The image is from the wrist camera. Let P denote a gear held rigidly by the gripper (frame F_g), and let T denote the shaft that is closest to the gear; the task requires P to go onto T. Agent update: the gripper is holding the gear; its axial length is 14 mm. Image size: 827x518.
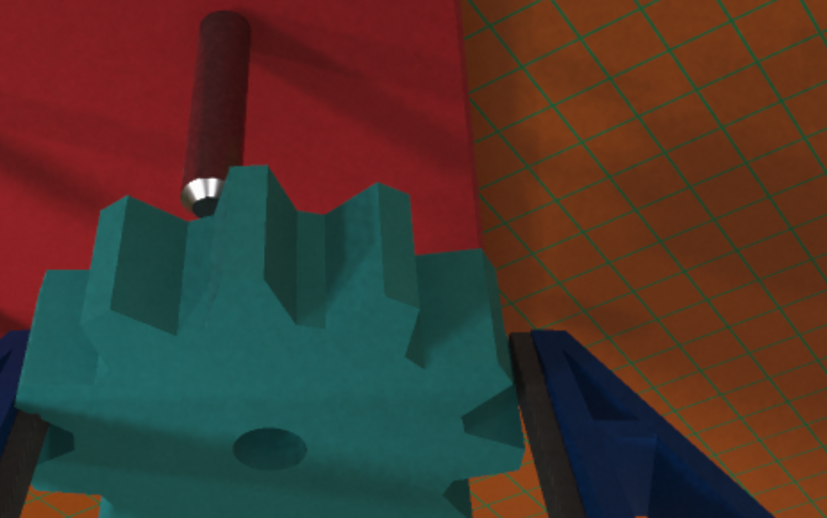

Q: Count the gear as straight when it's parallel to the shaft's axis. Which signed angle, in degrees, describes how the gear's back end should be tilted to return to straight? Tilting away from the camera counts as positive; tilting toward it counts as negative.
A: +2°
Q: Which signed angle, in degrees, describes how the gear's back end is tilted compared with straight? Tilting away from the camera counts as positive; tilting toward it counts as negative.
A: -2°
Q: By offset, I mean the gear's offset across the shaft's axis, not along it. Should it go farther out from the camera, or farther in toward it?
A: Farther in toward the camera, 7.6 mm.
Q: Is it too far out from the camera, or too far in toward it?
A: Too far out from the camera, 7.6 mm.
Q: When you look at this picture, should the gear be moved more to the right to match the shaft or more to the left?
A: left
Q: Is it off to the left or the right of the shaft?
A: right
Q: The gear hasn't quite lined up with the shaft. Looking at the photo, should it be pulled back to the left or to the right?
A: It should be pulled back to the left.
